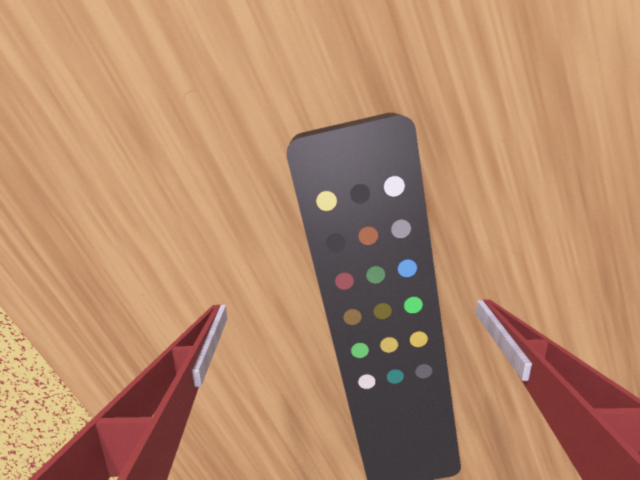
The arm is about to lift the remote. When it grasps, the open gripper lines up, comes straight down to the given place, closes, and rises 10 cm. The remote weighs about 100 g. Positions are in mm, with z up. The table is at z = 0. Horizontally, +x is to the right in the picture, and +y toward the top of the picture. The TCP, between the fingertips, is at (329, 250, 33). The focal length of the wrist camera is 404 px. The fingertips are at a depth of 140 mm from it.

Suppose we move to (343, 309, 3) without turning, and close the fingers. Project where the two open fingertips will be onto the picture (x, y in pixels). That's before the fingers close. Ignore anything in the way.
(269, 126) and (505, 122)

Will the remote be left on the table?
Yes

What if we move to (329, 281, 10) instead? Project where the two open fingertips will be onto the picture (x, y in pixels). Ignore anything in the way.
(233, 208) and (464, 204)

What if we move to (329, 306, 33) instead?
(211, 148) and (501, 143)

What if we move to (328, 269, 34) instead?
(218, 263) and (481, 258)

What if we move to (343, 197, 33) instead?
(272, 430) and (492, 426)
